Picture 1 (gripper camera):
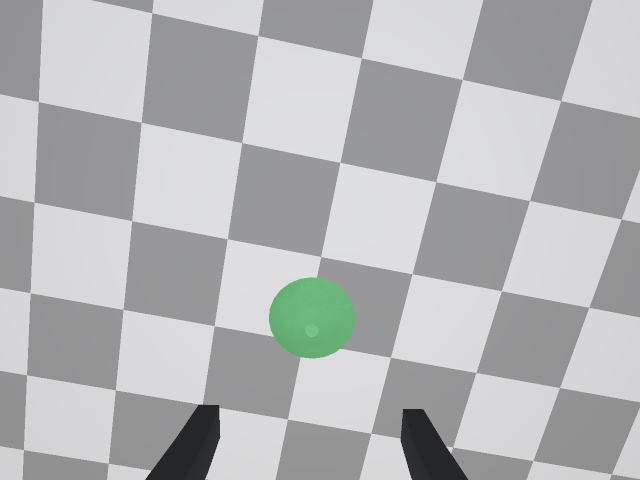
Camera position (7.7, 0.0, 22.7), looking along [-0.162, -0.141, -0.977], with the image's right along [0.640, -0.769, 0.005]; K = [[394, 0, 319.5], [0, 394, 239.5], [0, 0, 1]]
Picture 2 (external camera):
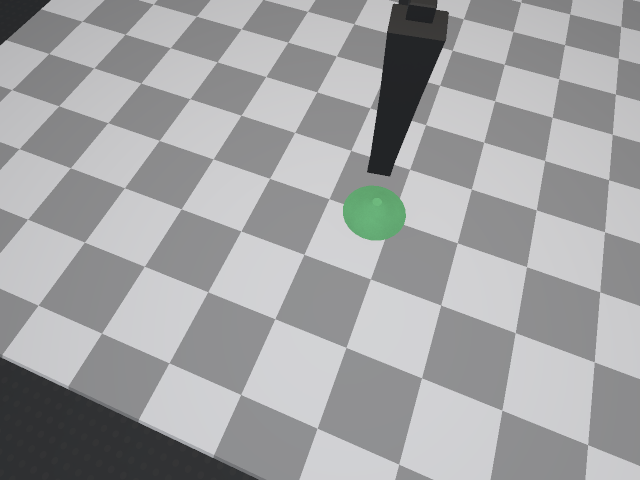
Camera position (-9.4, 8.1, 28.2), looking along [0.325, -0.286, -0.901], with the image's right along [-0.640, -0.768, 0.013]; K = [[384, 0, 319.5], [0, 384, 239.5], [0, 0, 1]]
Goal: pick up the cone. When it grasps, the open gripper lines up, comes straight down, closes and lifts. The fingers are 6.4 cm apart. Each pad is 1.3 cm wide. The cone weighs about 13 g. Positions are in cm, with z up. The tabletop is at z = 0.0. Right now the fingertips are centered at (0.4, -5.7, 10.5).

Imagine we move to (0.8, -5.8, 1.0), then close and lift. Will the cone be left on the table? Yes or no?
Yes

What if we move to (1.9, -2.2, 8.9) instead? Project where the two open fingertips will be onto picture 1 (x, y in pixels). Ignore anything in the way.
(179, 312) and (350, 316)

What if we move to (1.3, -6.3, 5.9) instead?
(264, 349) and (401, 352)
